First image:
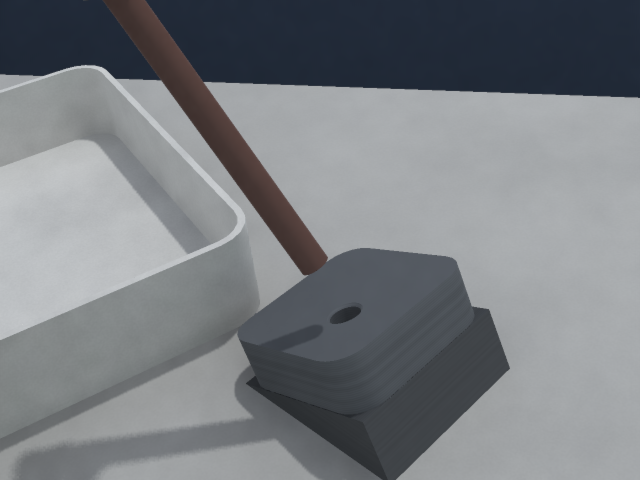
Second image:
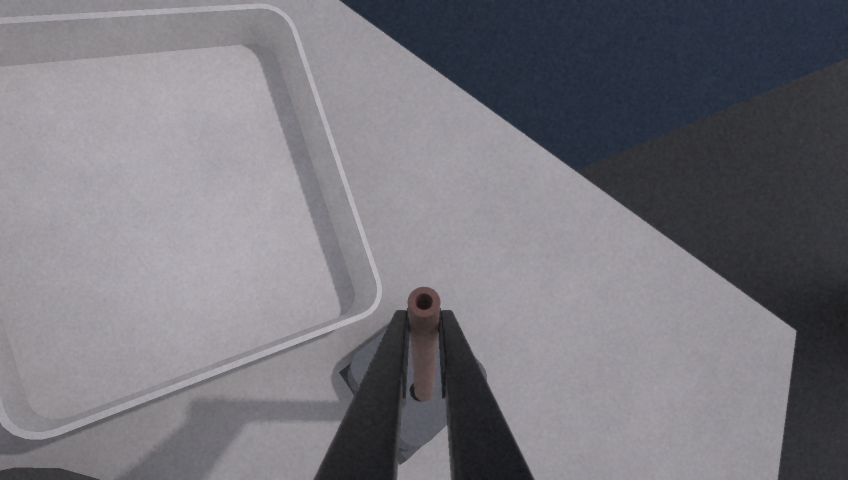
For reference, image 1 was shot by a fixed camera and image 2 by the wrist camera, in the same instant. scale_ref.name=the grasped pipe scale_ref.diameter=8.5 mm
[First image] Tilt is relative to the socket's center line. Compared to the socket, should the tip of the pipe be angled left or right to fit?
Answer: Left.
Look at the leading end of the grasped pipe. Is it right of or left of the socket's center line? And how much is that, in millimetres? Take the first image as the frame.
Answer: left, 2.6 mm
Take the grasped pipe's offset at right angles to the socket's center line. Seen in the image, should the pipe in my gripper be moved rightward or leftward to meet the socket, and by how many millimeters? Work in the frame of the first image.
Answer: Rightward, 2.6 mm
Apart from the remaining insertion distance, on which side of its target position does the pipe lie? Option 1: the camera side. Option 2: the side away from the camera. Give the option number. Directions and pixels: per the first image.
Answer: 1
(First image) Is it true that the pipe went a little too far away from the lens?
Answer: No
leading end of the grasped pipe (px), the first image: (315, 265)
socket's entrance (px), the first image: (344, 313)
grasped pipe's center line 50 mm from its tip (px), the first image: (209, 118)
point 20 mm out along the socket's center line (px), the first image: (320, 253)
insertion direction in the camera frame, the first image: [0.35, 0.87, 0.36]
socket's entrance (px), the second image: (419, 390)
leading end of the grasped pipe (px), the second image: (424, 391)
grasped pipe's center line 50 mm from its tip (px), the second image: (424, 363)
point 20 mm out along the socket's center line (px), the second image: (428, 381)
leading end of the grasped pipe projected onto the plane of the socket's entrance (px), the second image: (415, 399)
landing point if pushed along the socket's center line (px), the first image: (338, 322)
